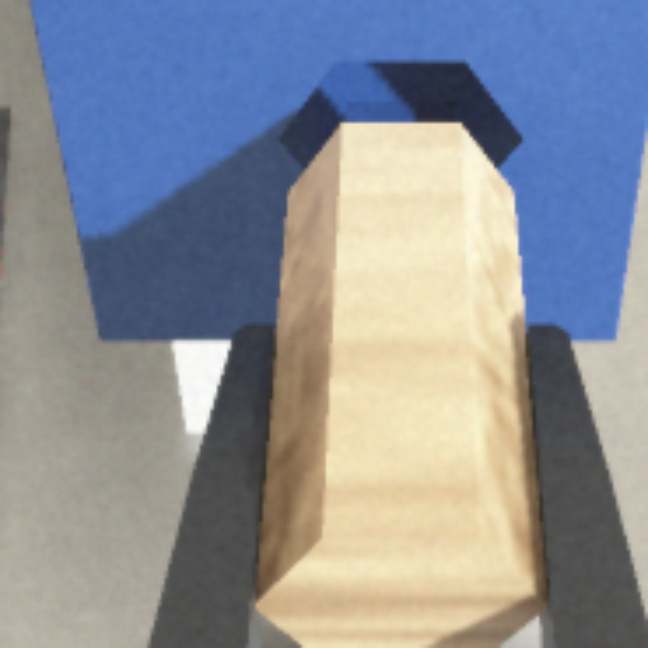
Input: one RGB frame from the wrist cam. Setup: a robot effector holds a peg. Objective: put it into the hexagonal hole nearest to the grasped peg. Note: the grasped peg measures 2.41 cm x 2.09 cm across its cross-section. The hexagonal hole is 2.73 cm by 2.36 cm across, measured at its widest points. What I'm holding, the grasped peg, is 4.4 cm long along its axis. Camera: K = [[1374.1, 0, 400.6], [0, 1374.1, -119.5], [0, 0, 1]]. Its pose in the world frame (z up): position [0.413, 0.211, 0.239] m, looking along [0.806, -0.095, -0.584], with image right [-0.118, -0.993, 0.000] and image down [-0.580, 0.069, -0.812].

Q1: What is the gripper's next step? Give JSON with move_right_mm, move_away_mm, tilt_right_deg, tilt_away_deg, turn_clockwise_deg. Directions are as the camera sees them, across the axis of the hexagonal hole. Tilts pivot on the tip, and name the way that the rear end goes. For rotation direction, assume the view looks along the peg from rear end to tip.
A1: {"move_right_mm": -0.1, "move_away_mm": -0.9, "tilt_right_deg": 0, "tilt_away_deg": 0, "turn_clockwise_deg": 0}
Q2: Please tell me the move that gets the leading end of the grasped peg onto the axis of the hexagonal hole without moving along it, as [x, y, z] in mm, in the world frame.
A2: [0.0, 0.0, 0.9]
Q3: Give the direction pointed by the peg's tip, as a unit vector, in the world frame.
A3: [0.99, -0.12, 0.00]
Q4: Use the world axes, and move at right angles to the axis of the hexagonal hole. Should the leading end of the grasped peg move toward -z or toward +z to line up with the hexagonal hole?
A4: +z
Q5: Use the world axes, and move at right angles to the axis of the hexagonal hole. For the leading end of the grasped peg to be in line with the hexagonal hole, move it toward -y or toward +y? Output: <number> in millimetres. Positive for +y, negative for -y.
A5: 0.0
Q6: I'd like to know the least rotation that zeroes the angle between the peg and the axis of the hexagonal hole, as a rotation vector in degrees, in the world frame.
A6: [0, 0, 0]
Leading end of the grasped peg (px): [401, 192]
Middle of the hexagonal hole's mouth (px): [400, 139]
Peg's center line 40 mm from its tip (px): [401, 560]
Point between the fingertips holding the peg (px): [401, 341]
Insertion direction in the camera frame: [0.00, -0.58, 0.81]
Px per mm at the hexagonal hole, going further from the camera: 6.3
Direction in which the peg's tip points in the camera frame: [0.00, -0.58, 0.81]
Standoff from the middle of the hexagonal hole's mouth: 6.7 mm
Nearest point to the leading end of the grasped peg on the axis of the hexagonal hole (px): [400, 186]
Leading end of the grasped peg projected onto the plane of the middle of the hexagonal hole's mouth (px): [401, 145]
